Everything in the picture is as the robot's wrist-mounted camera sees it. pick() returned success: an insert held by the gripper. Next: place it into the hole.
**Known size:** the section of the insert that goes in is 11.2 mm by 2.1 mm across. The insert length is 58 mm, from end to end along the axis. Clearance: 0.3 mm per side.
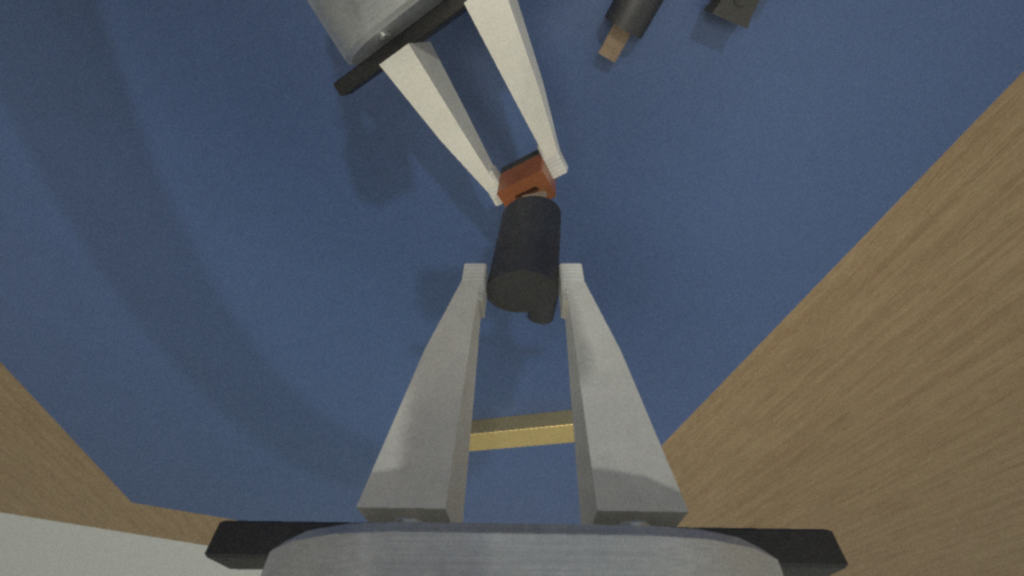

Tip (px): (534, 195)
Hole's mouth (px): (526, 194)
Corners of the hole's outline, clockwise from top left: (514, 197), (536, 186), (539, 191), (516, 202)
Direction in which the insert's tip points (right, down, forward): [0.10, -0.69, 0.72]
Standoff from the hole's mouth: 11.9 mm
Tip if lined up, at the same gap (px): (525, 209)
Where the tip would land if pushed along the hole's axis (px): (534, 180)
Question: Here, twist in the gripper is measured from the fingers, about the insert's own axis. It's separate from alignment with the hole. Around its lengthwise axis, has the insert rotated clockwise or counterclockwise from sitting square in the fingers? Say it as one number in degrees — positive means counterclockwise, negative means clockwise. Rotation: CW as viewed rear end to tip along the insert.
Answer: 17
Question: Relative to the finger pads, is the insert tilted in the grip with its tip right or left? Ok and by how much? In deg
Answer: Right, 5°
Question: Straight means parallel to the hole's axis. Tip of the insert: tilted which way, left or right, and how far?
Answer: 3° to the right
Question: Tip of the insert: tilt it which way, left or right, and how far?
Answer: 3° to the left
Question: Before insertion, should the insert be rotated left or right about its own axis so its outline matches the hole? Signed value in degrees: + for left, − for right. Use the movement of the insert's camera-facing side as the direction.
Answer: 13
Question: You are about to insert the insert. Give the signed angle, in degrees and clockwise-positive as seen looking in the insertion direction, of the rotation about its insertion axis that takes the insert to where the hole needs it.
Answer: -13°
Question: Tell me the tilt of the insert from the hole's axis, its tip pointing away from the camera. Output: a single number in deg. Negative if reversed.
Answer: 0
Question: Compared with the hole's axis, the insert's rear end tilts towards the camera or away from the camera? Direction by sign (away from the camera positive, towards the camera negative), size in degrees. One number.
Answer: 0
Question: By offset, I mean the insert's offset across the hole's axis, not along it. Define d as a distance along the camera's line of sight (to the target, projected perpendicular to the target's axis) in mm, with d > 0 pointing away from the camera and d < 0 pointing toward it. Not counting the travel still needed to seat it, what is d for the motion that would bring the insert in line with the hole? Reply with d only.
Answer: 7.1
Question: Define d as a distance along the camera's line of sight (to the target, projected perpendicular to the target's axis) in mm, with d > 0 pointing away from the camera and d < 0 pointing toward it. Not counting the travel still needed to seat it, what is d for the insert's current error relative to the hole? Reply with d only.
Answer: -7.1
